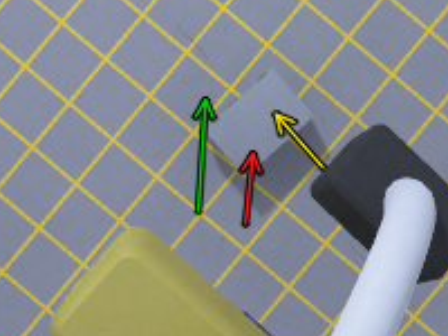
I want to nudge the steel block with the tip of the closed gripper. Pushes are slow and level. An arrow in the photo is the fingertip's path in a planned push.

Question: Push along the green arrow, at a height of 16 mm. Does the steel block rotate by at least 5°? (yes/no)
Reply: yes
